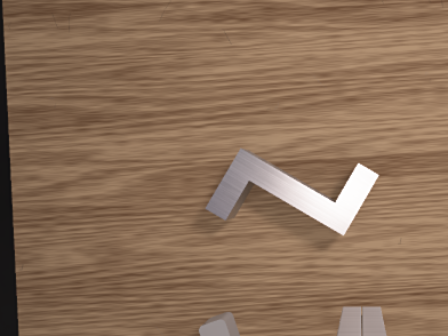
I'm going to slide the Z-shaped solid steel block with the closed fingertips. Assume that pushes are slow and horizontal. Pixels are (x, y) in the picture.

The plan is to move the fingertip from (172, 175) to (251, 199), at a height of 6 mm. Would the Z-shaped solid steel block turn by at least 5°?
Yes
